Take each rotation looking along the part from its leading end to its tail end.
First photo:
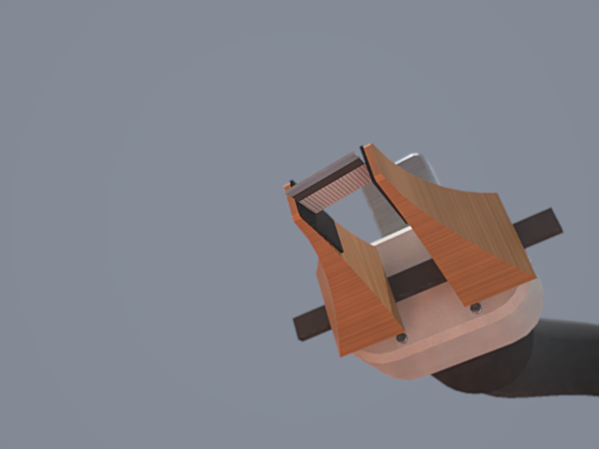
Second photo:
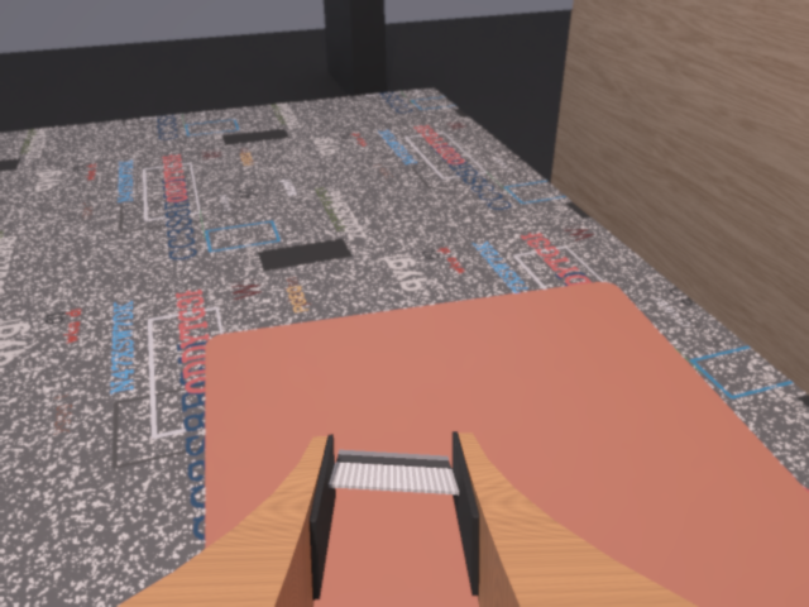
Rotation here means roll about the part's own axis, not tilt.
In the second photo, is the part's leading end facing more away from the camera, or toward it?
Away
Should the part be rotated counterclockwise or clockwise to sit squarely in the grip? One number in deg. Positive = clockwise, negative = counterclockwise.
5
